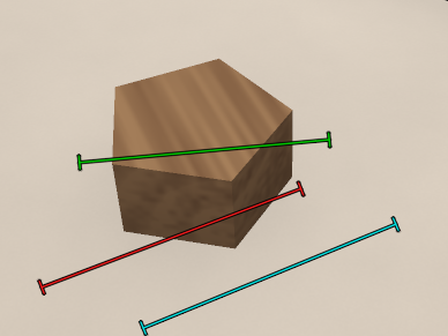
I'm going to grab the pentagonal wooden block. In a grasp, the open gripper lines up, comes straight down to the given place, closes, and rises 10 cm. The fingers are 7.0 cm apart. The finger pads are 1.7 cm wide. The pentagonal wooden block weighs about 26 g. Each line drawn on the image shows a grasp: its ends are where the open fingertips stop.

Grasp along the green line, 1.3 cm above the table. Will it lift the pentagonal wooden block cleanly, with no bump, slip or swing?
Yes
